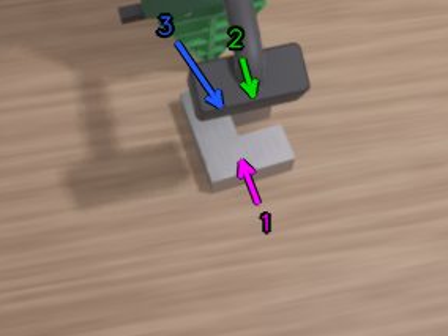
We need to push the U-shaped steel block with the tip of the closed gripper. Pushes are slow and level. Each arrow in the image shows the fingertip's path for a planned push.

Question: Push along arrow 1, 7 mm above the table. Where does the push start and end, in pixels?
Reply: From (257, 202) to (242, 162)

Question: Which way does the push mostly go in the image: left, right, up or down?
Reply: up

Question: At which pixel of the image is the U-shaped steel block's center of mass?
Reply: (233, 132)

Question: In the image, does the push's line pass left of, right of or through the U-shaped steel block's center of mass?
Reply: Through it

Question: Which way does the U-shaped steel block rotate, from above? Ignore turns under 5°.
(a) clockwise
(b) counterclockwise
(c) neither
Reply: c
